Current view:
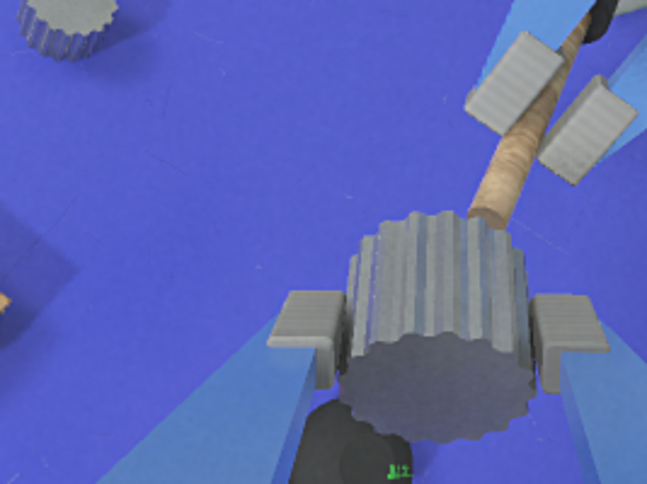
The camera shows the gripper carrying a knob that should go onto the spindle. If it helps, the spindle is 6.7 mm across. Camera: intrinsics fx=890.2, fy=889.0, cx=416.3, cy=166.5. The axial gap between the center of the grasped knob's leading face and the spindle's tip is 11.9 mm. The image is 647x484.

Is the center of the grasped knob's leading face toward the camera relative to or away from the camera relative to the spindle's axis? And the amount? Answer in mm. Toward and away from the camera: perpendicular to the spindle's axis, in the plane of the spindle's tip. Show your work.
Leading end at x=438, y=272, spindle at x=486, y=221
Gap along the axis ≈ 11.9 mm
Pushed straight on, it lands at x=463, y=215
Its miss has a component of 4.3 px away from the camera
Scale that way ≈ 3.87 px/mm
Offset = 4.3 / 3.87 = 1.1 mm
Answer: 1.1 mm away

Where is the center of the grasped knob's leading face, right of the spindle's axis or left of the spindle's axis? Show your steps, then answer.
Leading end at x=438, y=272, spindle at x=486, y=221
Gap along the axis ≈ 11.9 mm
Pushed straight on, it lands at x=463, y=215
Its miss has a component of 22.9 px left
Scale that way ≈ 6.29 px/mm
Offset = 22.9 / 6.29 = 3.6 mm
Answer: Left

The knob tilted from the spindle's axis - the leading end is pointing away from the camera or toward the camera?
Away

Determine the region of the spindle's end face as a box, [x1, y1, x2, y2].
[466, 206, 506, 235]

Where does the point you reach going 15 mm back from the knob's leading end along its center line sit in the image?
x=437, y=354

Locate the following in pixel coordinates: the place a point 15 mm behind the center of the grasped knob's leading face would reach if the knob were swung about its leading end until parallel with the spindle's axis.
x=401, y=352
